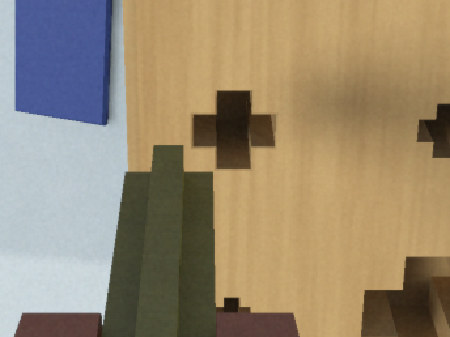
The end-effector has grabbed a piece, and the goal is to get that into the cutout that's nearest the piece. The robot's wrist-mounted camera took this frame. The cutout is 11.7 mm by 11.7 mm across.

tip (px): (169, 185)
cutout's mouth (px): (234, 131)
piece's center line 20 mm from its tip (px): (164, 266)

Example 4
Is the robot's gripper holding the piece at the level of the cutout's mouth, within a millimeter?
no
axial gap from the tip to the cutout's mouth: 28.6 mm
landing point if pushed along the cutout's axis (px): (174, 99)

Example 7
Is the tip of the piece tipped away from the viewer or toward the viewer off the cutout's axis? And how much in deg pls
0°

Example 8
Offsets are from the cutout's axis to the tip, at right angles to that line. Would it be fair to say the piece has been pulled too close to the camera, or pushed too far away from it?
pulled

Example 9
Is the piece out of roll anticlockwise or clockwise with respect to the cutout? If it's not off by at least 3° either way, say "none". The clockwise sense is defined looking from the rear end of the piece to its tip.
none
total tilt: 0°
